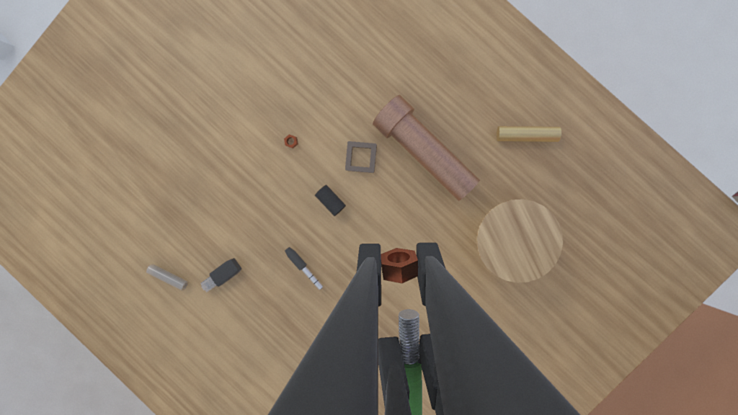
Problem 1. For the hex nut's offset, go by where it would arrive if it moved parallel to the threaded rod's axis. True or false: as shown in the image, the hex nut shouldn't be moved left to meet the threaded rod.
True

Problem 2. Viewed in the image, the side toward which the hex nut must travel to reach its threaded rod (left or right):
Right

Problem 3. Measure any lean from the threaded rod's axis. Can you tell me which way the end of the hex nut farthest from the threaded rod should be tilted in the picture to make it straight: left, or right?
Right

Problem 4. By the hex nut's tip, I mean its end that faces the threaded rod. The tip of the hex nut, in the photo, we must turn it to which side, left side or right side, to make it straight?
left

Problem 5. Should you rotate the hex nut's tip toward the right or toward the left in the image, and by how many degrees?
Toward the left, 3°

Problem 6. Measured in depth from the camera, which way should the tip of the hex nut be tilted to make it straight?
Toward the camera

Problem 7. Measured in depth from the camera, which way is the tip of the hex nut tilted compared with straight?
Away from the camera

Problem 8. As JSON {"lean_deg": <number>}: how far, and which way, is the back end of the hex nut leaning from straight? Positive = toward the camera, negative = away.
{"lean_deg": 7}
